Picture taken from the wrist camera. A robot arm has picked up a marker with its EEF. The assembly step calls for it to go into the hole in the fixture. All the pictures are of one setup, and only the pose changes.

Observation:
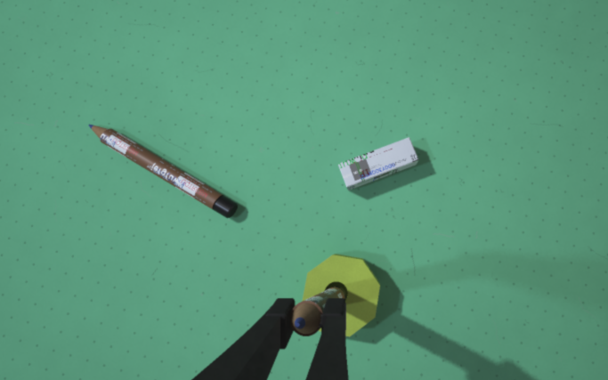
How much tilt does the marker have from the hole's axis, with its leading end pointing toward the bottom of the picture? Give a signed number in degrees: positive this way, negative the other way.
3.4
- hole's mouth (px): (335, 293)
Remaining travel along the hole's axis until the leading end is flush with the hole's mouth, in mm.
Unclear when looking along the axis: probably 0 to 17 mm. A look from the side would settle it.

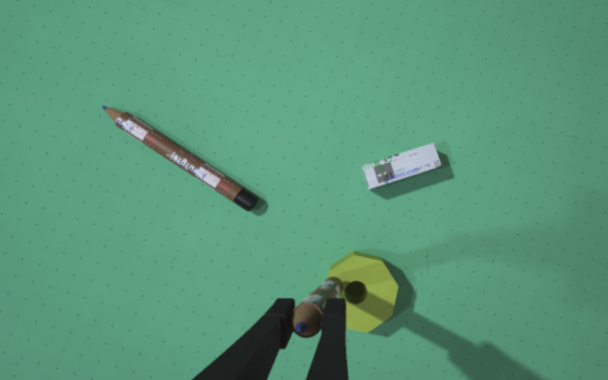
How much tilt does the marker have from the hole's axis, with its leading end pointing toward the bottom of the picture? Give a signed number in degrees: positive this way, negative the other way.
6.1
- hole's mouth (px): (355, 292)
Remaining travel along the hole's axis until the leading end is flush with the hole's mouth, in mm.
Unclear when looking along the axis: probably 0 to 26 mm. A look from the side would settle it.

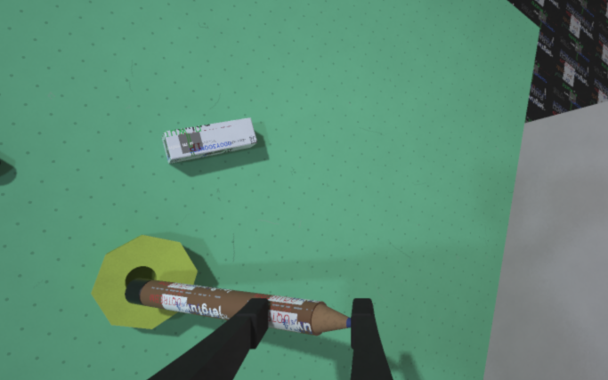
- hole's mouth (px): (141, 280)
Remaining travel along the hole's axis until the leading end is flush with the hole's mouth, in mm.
Unclear when looking along the axis: probably 6 to 34 mm. A look from the side would settle it.

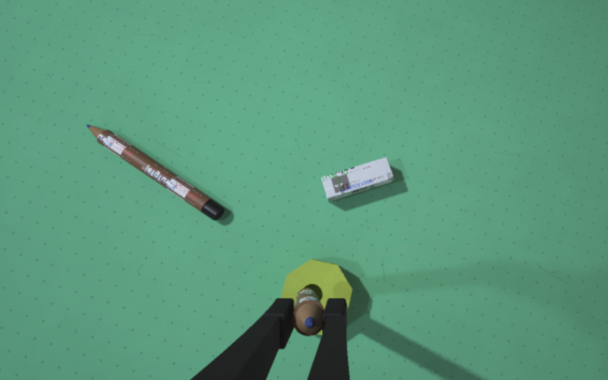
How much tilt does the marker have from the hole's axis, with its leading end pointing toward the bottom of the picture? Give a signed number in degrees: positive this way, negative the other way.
2.0
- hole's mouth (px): (311, 295)
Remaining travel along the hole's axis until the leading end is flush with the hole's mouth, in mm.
Unclear when looking along the axis: probably 15 to 46 mm. A look from the side would settle it.

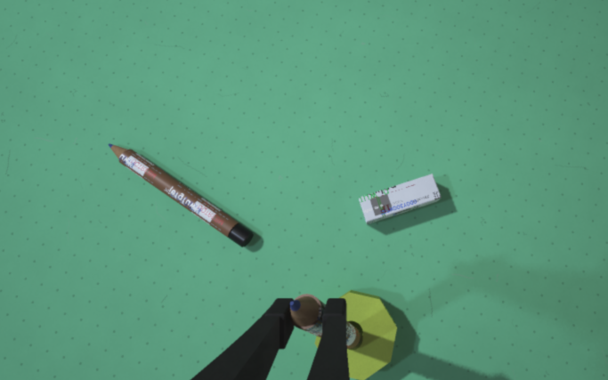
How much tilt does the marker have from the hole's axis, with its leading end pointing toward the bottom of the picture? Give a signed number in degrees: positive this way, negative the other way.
15.0
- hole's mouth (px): (350, 334)
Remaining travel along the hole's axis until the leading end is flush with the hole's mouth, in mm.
Unclear when looking along the axis: probably 0 to 17 mm. A look from the side would settle it.

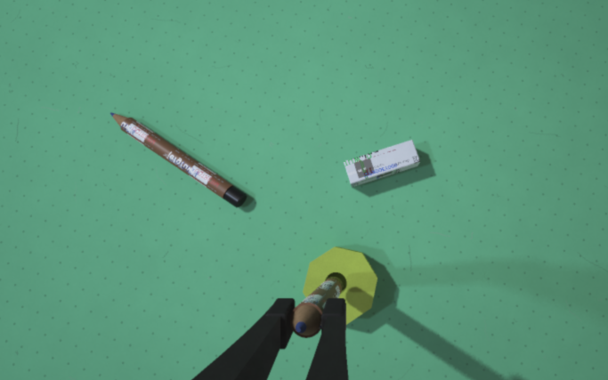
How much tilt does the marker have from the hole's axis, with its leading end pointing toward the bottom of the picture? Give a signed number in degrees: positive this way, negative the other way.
0.0
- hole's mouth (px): (335, 283)
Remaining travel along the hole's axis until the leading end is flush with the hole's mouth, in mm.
Unclear when looking along the axis: probably 2 to 32 mm. A look from the side would settle it.

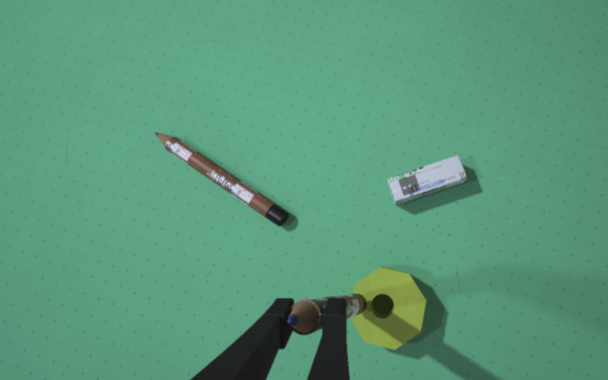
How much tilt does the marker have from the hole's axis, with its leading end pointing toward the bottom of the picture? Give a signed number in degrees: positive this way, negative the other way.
3.6
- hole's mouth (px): (382, 306)
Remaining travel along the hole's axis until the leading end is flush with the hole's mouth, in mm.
Unclear when looking along the axis: probably 0 to 26 mm. A look from the side would settle it.

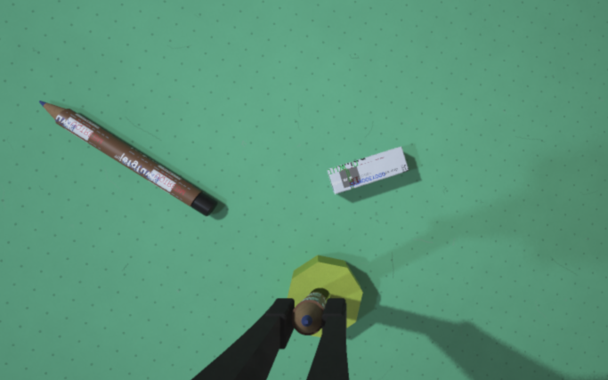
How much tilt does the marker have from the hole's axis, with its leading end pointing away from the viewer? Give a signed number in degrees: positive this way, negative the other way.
15.3
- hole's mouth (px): (319, 299)
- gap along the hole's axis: 9.9 mm
